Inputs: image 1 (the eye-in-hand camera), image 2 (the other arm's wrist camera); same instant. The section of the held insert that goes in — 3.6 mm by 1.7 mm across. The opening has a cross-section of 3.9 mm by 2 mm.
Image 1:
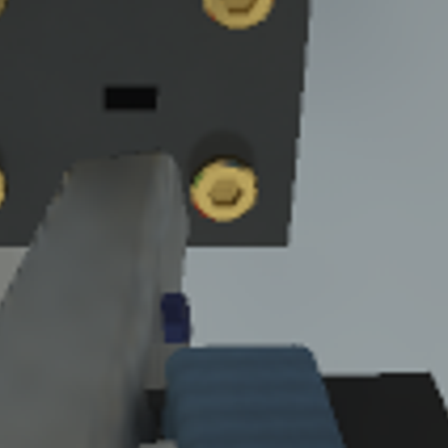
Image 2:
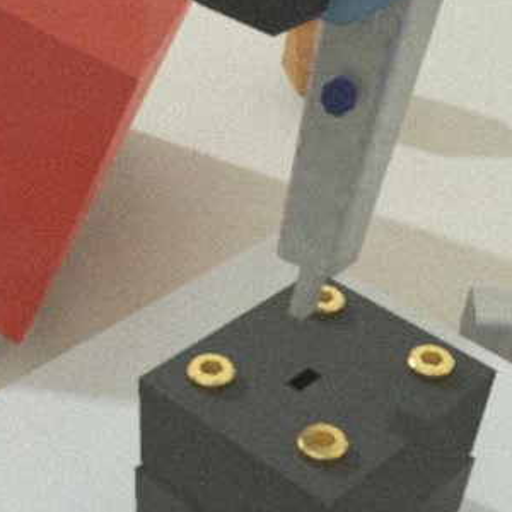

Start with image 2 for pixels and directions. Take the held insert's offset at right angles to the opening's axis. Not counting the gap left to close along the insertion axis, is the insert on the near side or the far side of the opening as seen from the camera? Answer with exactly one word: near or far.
far
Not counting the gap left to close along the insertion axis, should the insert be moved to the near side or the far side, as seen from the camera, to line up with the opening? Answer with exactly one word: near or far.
near
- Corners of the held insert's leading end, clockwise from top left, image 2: (288, 314), (303, 303), (317, 309), (302, 320)
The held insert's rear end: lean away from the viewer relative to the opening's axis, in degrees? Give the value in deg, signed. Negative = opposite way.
9
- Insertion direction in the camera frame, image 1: [0.00, -0.34, 0.94]
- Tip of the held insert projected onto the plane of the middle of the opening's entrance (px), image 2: (295, 373)
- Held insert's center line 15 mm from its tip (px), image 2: (340, 167)
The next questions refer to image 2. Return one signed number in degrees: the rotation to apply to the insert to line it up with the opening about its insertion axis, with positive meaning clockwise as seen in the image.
13
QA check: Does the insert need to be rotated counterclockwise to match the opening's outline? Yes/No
No
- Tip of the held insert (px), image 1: (138, 162)
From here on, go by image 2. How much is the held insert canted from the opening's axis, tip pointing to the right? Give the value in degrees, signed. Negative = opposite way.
-7
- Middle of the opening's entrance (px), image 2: (304, 379)
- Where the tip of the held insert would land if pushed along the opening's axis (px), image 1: (129, 114)
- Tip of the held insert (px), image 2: (302, 311)
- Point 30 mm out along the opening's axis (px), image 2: (340, 105)
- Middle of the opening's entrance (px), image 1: (130, 98)
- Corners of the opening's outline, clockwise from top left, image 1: (104, 85), (158, 85), (156, 111), (103, 110)
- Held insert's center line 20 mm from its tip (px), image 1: (96, 308)
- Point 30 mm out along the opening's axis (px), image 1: (172, 310)
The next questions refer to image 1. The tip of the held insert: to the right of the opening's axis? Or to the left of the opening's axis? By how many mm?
0.3 mm left
